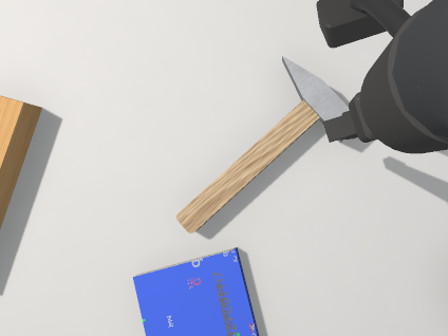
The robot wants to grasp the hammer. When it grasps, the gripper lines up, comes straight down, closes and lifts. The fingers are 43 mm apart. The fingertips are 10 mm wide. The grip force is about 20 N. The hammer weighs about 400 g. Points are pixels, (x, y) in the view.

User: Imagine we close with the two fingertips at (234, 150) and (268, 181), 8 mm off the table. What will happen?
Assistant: It swings in the fingers, since they grip too far from its center of mass.
